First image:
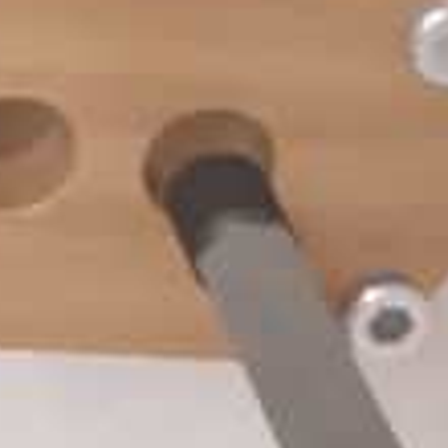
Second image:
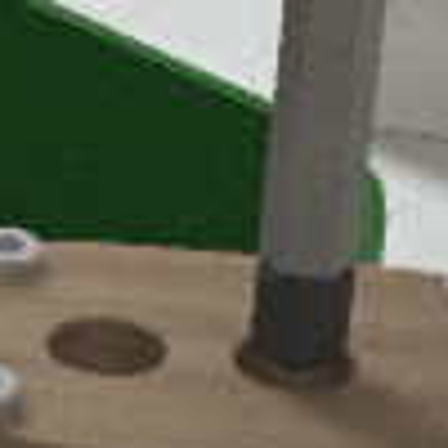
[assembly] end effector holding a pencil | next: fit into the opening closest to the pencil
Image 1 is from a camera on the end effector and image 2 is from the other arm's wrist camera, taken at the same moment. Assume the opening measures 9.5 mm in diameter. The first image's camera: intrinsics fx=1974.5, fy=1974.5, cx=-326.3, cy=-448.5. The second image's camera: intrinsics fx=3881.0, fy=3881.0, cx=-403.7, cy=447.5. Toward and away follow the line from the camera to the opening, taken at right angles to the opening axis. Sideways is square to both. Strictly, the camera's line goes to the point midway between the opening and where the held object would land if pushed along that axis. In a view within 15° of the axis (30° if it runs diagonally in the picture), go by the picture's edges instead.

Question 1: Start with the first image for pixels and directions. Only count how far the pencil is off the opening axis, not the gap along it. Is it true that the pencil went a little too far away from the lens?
Yes

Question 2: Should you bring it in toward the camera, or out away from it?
In toward the camera
